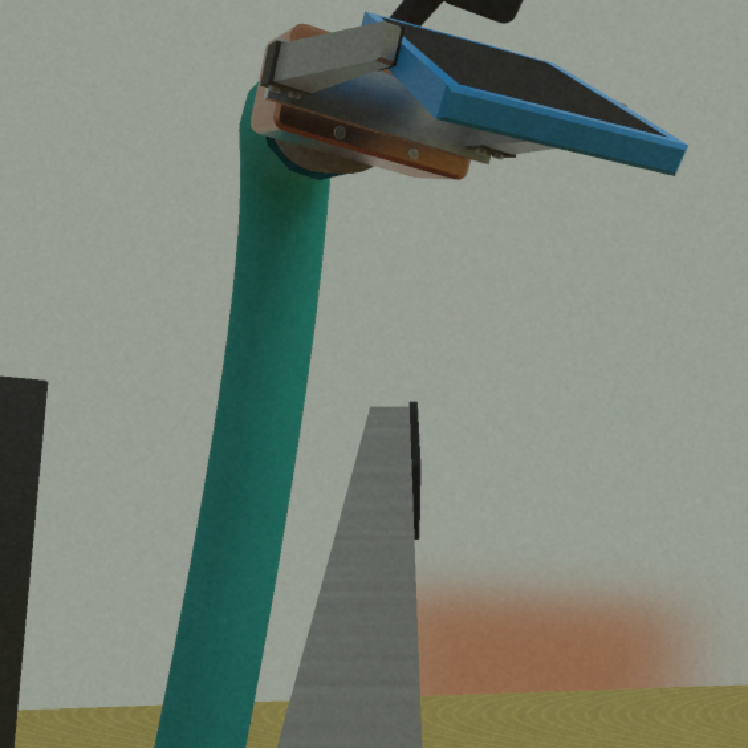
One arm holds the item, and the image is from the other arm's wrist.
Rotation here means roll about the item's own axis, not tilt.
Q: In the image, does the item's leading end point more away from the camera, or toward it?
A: toward
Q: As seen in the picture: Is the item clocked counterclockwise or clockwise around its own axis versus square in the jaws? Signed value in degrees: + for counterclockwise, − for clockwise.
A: 3
